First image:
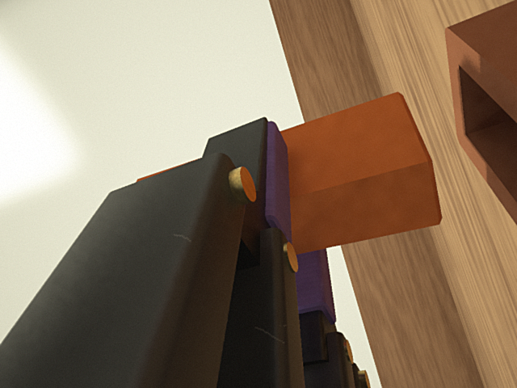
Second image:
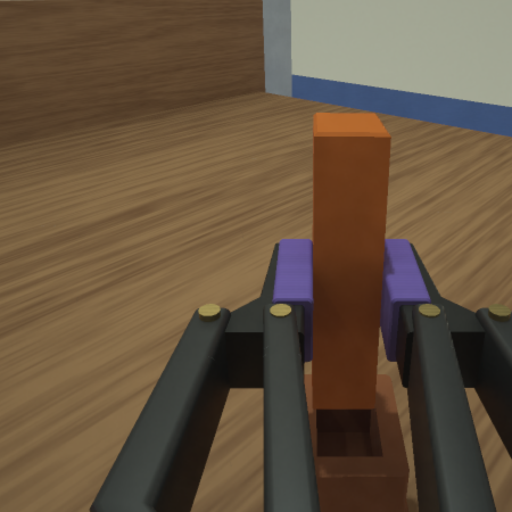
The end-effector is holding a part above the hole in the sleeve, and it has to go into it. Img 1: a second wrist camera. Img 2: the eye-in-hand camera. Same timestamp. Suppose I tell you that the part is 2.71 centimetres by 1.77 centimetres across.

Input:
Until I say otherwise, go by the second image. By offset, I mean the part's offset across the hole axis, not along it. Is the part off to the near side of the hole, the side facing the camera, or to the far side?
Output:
far
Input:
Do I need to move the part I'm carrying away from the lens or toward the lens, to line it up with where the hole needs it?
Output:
I need to move it toward the lens.
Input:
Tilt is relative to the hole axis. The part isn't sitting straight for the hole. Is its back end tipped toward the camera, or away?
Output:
Away
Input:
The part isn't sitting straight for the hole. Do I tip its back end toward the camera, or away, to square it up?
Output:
Toward
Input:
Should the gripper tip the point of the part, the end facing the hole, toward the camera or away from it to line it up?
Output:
Away from it
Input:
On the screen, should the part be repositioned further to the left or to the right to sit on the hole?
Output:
It should be repositioned further to the right.
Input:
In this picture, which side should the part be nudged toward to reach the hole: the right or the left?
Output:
It should be nudged toward the right.
